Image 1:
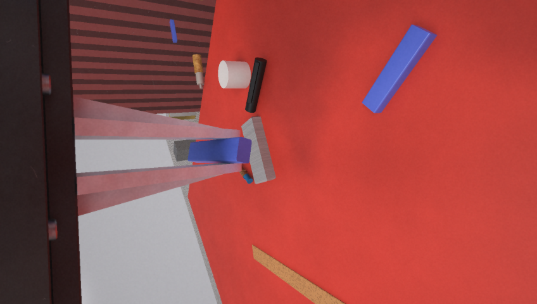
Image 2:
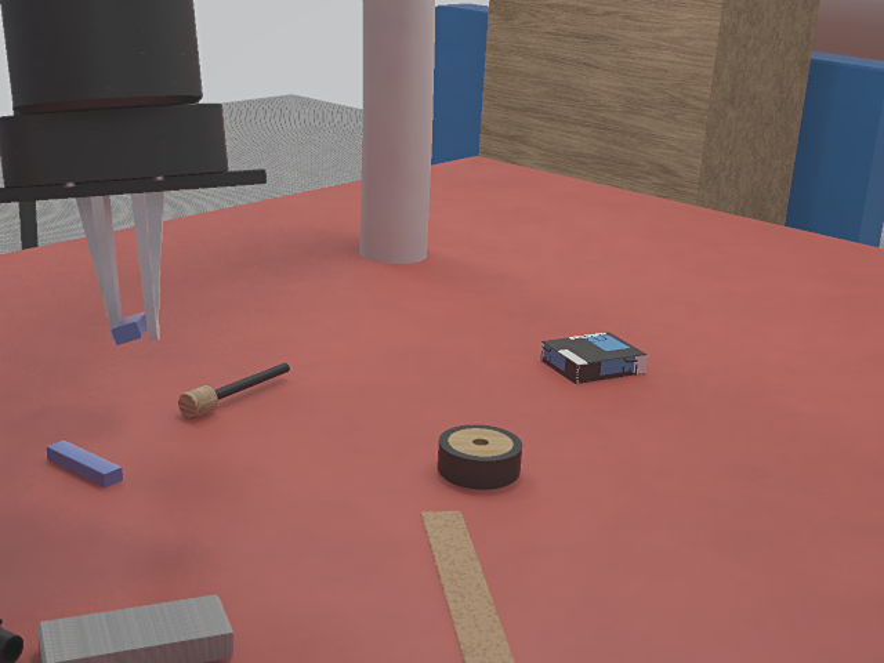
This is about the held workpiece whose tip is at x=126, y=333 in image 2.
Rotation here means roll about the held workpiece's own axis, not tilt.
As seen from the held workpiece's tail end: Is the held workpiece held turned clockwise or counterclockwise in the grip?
clockwise
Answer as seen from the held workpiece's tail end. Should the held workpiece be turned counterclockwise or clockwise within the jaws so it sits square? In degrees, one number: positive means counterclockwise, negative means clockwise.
12.7
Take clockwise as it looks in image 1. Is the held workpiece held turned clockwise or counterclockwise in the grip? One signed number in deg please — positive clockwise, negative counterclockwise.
12.7
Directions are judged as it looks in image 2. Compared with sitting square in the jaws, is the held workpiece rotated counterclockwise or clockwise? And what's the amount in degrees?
counterclockwise, 12.7°
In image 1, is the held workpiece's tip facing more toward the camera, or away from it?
away
